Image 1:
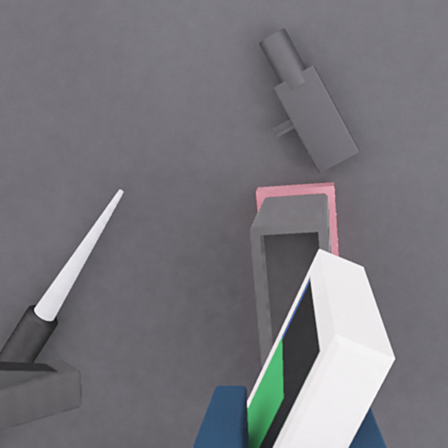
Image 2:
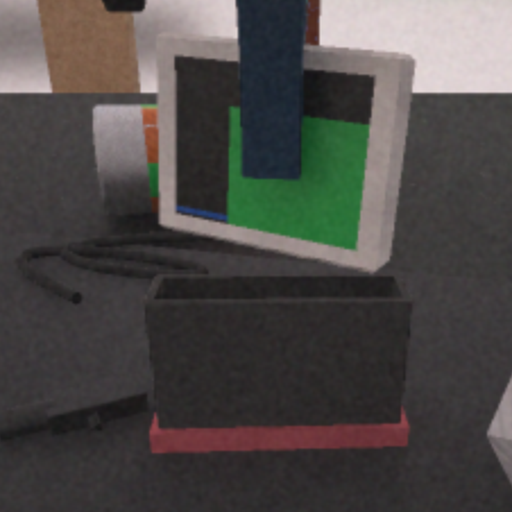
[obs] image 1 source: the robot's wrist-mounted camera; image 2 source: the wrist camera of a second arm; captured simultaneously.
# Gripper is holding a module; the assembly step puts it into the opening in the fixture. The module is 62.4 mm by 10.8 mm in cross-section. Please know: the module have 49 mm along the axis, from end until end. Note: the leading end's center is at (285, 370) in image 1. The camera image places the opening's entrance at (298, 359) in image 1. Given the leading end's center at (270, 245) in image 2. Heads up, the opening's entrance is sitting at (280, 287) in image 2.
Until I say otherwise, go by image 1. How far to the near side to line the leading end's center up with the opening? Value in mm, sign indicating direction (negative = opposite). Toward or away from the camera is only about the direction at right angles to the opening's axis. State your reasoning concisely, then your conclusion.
Image 1: leading end at (285, 370), opening at (298, 359)
Image 2: leading end at (270, 245), opening at (280, 287)
Let g be the gap along the axis, d the offset away from image 1's camera, and s the offset to the right in image 1
s ≈ -2.7 mm
In image 1 it looks 3.0 mm out along the axis: 0.38 g + 0.92 d + 0.02 s = 3.0
In image 2 it looks 11.0 mm out along the axis: 0.91 g - 0.07 d + 0.41 s = 11.0
Solving: g = 13.1 mm, d = -2.1 mm
=> -2.1
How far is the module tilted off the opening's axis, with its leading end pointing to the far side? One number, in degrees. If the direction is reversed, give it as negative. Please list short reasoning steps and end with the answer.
If it were straight, the module would be seen about 23° from end-on
It's seen about 27° from end-on
Its back end leans 27 - 23 = 4° to the far side, so its leading end points to the near side
=> -4
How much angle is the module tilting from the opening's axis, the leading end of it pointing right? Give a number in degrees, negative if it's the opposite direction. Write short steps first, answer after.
Leading end at (285, 370)
30 mm back along its center line: (288, 438)
If it were straight, that would be at (277, 430)
The difference has a component of 11.4 px right
At about 5.02 px/mm, that's 11.4 / 5.02 = 2.3 mm
Its back end leans asin(2.3 / 30) = 4° that way, so its leading end points left
=> -4
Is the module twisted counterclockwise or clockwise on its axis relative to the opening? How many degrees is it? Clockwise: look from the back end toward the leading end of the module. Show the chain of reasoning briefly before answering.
Across its leading end, its midline runs from (269, 363) to (302, 377)
Matched to the opening, that would run from (268, 371) to (303, 369)
So it's rolled about 28° clockwise
=> clockwise, 28°
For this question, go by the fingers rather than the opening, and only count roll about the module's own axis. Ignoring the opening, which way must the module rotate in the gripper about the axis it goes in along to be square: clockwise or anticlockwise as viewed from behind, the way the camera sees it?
anticlockwise
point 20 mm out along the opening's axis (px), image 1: (295, 392)
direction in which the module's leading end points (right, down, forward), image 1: [0.08, -0.27, 0.96]
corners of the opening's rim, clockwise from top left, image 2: (163, 277), (394, 276), (403, 297), (153, 299)
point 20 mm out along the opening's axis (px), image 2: (280, 217)
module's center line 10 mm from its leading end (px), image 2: (272, 207)
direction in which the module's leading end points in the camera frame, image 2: [-0.09, 0.92, 0.38]
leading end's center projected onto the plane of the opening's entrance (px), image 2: (271, 290)
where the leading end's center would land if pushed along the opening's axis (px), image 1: (288, 349)
